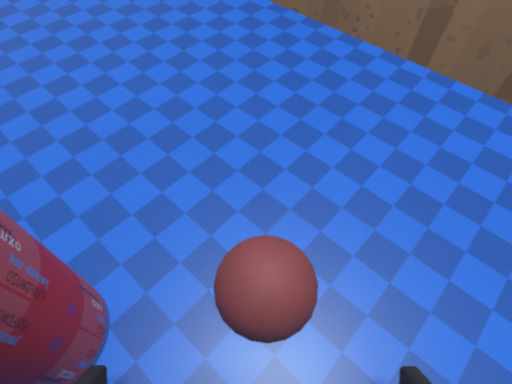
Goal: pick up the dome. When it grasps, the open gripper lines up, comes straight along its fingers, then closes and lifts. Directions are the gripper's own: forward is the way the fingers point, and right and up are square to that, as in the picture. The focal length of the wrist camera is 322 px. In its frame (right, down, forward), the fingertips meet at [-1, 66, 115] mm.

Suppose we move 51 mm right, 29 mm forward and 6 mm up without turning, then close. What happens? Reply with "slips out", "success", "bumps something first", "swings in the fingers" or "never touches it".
bumps something first
